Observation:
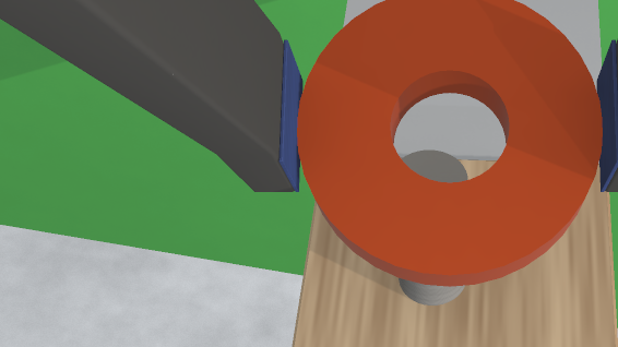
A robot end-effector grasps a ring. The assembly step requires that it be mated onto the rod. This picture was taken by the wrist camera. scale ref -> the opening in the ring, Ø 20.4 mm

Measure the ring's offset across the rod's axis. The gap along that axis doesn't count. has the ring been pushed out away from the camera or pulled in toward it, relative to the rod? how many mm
pulled in toward the camera, 13.9 mm
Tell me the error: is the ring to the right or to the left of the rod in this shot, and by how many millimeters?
To the right, 4.4 millimeters
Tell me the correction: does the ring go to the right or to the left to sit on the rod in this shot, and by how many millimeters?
To the left, 4.4 millimeters
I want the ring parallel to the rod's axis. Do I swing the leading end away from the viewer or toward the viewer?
Toward
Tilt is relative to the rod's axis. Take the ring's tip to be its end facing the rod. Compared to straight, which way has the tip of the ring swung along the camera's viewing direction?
Away from the camera
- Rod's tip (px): (428, 180)
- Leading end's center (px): (449, 145)
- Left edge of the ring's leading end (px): (305, 150)
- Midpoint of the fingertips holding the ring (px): (449, 135)
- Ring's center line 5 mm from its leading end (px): (449, 135)
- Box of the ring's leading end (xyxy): [306, 14, 593, 285]
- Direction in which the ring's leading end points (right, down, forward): [0.00, 0.21, 0.98]
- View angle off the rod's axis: 39 degrees
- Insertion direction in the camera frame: [0.01, 0.54, 0.84]
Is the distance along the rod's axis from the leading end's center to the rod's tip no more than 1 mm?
No
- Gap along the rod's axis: 27.2 mm
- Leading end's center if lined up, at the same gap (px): (424, 90)
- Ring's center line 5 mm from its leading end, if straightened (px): (449, 126)
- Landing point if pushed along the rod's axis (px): (451, 232)
